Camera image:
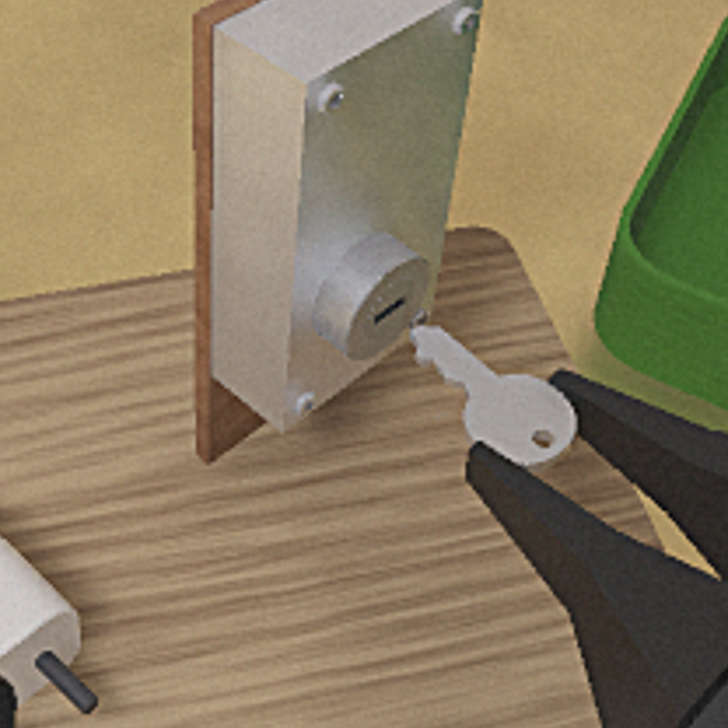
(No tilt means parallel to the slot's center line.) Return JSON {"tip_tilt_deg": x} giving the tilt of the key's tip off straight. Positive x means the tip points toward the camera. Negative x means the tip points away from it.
{"tip_tilt_deg": -4.3}
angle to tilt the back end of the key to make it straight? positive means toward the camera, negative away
-4.3°
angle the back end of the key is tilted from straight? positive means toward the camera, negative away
+4.3°
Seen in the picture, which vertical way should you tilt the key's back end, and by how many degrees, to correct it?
Up, 3.7°
